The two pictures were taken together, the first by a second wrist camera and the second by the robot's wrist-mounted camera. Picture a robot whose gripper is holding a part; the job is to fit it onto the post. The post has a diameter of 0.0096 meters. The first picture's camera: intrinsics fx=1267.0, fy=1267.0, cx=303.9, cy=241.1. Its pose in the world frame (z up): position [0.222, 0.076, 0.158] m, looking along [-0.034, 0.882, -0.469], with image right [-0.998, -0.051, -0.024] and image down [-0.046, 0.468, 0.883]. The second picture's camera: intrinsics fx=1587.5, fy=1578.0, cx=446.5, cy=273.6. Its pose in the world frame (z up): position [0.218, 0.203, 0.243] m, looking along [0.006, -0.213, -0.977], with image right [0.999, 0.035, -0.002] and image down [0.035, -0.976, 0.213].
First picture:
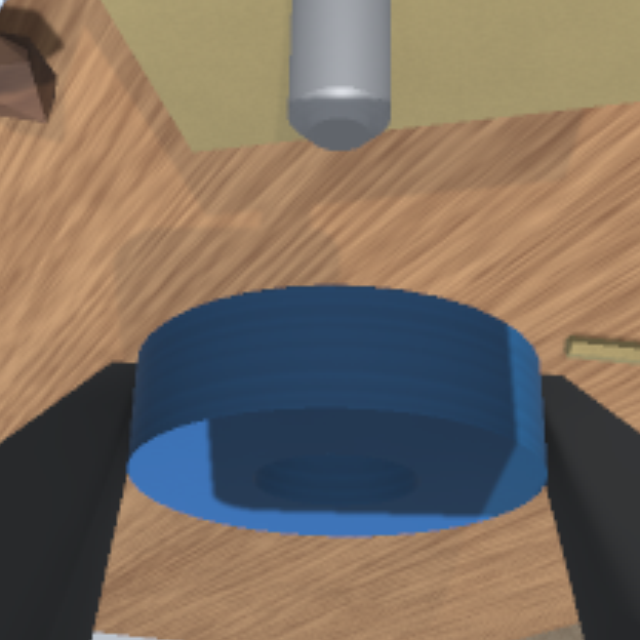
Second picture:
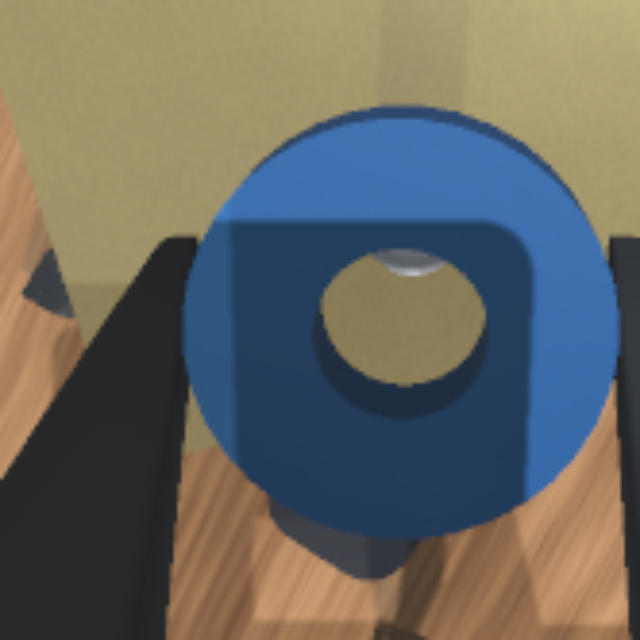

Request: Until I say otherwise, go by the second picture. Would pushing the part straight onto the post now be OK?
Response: Not yet. Shift the part 2 mm up in the image. Then push it straight on.
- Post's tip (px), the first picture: (339, 135)
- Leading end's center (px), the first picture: (337, 370)
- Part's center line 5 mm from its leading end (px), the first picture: (336, 428)
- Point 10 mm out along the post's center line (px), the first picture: (337, 230)
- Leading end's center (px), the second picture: (404, 306)
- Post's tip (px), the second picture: (412, 231)
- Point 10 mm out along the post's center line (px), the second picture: (409, 251)
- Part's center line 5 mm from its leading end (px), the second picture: (402, 321)
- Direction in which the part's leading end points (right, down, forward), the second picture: [0.00, -0.21, 0.98]
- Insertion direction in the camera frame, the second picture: [0.00, -0.21, 0.98]
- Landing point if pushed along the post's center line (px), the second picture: (411, 248)
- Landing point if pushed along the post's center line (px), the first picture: (340, 125)
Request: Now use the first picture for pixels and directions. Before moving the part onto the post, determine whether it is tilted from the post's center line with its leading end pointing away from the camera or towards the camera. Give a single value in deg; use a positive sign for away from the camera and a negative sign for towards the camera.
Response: 0
